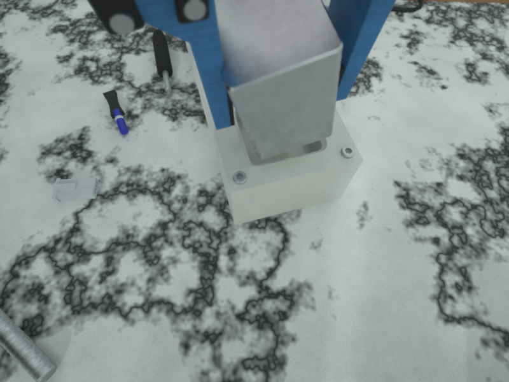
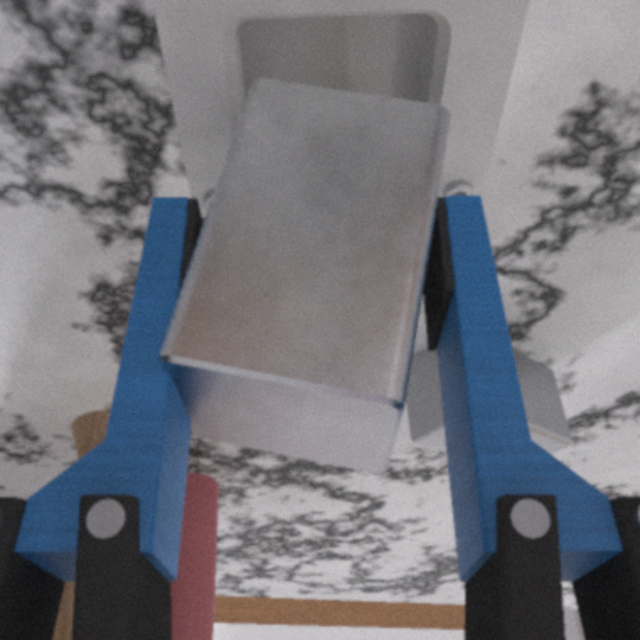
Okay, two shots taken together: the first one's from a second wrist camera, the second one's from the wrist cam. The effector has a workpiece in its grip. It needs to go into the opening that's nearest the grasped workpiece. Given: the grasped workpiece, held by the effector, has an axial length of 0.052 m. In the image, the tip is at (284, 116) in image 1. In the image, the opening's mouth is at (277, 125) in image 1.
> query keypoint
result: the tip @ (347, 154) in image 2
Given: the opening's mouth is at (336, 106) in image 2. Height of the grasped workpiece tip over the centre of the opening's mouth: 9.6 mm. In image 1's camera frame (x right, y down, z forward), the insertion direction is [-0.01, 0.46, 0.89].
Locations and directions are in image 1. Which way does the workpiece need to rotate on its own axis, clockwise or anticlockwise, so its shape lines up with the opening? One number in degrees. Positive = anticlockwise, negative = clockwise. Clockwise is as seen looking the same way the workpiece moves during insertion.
0

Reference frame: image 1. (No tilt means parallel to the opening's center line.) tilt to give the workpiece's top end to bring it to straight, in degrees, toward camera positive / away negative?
-13°

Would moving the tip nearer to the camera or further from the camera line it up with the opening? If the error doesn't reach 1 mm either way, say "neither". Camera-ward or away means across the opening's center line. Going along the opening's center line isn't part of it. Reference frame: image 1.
Further

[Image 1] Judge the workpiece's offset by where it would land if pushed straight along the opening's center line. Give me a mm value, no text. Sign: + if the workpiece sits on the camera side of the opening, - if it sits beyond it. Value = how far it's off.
2.3

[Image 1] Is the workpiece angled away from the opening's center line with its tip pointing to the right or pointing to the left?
Right

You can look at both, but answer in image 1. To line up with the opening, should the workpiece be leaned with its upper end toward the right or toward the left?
Its upper end should be leaned toward the right.

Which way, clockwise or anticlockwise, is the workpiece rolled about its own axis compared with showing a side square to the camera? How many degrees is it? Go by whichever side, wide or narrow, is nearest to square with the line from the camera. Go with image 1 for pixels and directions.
8° anticlockwise
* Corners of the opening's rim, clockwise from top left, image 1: (232, 106), (299, 92), (325, 146), (251, 163)
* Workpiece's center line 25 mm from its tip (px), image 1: (277, 82)
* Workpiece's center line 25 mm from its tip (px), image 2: (319, 271)
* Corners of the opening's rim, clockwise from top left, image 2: (232, 26), (442, 19), (420, 171), (248, 177)
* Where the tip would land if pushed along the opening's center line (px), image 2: (343, 119)
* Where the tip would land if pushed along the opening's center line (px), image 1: (282, 130)

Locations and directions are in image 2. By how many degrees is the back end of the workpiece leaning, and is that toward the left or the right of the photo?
15°, toward the left.
